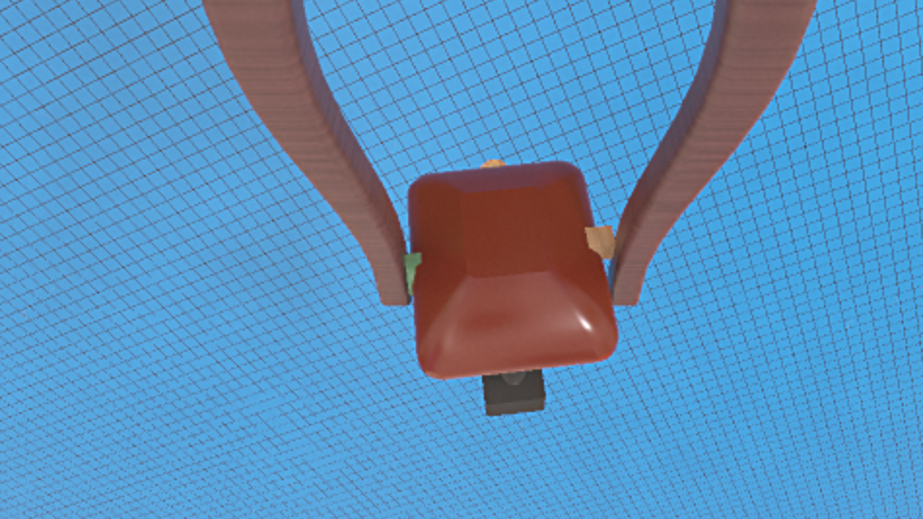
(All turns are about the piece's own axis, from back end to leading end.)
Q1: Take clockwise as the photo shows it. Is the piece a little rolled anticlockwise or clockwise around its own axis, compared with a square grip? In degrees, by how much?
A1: anticlockwise, 7 degrees

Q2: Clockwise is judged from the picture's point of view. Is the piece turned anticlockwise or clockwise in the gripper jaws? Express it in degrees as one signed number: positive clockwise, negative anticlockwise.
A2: -7
